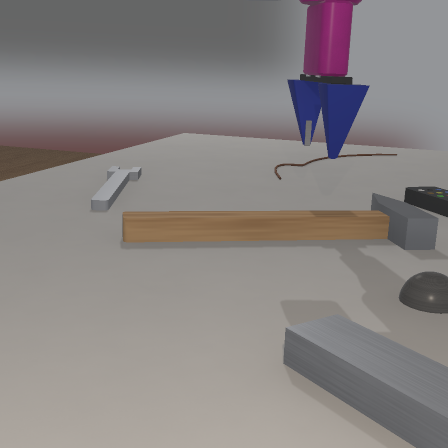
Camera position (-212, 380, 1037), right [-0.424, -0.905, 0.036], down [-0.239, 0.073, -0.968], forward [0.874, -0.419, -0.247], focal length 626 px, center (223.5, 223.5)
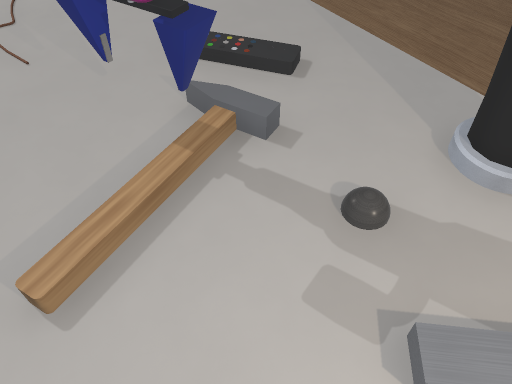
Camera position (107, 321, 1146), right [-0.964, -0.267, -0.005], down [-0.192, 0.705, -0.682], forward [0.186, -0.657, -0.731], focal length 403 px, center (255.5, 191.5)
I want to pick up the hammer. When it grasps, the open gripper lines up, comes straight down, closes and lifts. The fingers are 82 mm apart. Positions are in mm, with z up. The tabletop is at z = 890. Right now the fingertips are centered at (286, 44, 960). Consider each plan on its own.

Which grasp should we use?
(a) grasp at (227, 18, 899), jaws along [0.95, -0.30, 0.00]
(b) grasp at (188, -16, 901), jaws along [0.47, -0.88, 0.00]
(a)

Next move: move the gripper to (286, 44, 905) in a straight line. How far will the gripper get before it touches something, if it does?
About 49 mm

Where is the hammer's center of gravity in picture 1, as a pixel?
(381, 222)
